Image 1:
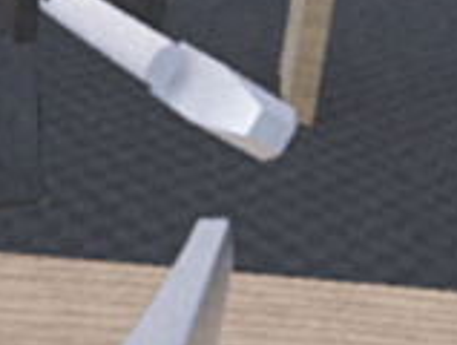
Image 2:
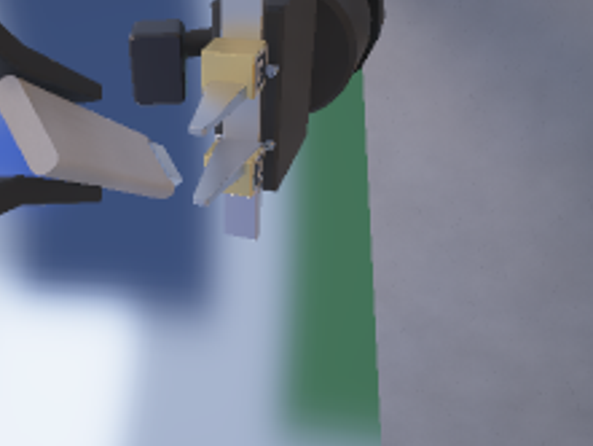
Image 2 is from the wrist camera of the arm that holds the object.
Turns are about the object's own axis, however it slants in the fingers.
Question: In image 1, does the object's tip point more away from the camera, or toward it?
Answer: toward
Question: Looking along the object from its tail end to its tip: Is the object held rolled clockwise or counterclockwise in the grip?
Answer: counterclockwise
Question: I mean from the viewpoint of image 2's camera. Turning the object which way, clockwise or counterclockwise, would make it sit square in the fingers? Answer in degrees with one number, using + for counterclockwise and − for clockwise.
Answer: -30
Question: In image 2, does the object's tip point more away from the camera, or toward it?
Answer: away
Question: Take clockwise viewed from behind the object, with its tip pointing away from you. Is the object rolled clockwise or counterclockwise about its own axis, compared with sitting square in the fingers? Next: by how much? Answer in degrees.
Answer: counterclockwise, 30°
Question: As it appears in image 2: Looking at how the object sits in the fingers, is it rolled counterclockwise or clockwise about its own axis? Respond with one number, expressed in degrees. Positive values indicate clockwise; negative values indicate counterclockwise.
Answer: -30
